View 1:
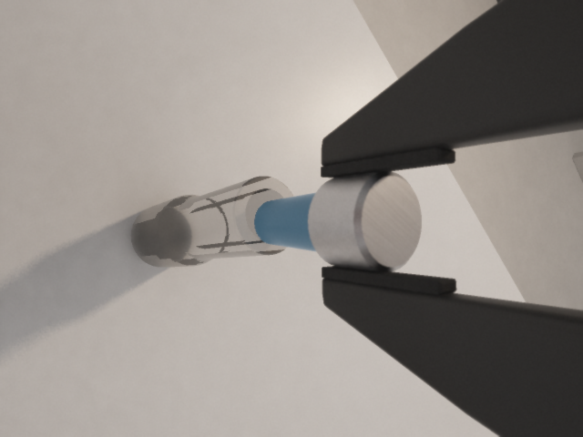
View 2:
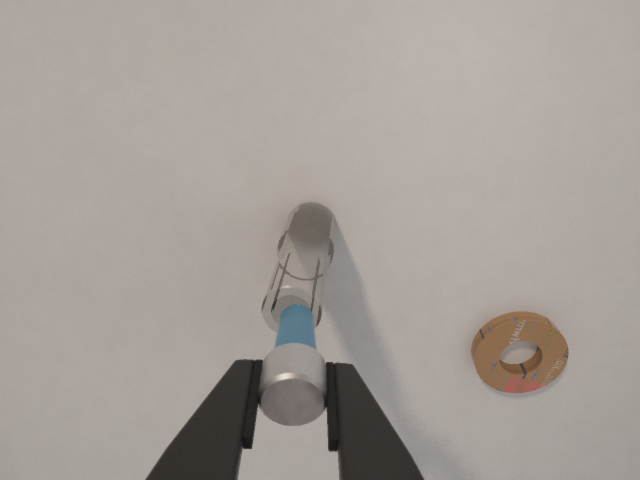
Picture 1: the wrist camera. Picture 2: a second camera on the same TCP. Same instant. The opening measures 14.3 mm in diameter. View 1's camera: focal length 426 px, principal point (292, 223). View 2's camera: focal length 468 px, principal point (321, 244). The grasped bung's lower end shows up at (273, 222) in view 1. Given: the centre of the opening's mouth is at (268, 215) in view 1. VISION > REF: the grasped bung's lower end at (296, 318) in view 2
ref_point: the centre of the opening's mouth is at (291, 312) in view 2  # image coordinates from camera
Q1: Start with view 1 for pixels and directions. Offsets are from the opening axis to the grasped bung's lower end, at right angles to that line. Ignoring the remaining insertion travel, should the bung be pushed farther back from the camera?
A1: Yes.
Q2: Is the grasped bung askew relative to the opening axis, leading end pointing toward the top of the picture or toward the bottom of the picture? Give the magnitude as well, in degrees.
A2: up, 5°
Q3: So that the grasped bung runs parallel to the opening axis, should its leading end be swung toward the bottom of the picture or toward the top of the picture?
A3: down
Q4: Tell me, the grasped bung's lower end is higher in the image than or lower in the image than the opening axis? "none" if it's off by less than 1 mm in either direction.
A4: lower
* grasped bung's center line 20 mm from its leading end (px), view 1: (323, 222)
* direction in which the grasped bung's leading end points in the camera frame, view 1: [-0.60, 0.00, 0.80]
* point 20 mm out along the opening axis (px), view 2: (282, 348)
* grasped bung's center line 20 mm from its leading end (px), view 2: (294, 355)
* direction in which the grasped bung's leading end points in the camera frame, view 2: [-0.02, -0.43, 0.90]
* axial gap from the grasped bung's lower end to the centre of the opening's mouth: 2.4 mm
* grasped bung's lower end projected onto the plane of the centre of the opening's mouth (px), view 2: (297, 314)
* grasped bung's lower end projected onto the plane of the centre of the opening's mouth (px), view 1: (267, 223)
